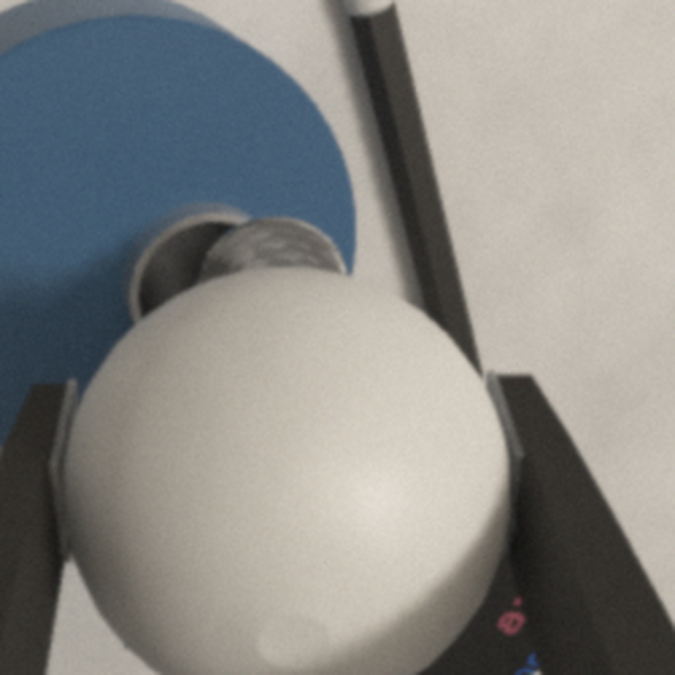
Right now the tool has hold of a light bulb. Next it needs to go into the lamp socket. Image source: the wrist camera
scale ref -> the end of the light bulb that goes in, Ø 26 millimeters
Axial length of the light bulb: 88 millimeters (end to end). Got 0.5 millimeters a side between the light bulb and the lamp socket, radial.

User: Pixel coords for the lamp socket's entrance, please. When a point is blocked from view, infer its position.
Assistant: (210, 292)
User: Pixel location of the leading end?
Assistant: (273, 282)
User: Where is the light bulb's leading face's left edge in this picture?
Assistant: (204, 280)
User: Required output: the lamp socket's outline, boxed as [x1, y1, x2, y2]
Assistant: [138, 221, 280, 358]
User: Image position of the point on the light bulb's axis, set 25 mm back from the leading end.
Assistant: (277, 356)
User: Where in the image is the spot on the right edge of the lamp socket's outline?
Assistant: (280, 284)
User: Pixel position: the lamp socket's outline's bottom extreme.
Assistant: (211, 358)
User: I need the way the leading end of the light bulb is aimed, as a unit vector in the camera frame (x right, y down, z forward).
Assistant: [0.00, -0.56, 0.83]
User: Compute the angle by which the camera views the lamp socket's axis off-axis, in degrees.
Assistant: 27
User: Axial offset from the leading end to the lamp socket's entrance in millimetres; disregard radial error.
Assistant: 15 mm
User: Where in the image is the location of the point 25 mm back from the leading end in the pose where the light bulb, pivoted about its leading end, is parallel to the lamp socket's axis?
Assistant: (323, 340)
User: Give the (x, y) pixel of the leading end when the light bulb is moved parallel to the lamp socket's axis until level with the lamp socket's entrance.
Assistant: (247, 252)
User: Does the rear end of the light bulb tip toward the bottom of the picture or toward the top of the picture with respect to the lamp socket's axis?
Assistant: Down
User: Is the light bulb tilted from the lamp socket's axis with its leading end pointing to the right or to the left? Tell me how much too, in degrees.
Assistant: 16° right
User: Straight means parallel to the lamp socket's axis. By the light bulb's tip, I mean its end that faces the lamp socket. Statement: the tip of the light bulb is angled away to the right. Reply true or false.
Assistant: true
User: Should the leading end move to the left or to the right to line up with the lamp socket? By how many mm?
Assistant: 7 mm left
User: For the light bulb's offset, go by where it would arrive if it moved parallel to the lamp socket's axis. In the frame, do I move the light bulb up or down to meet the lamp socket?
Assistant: down
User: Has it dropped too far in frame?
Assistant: No
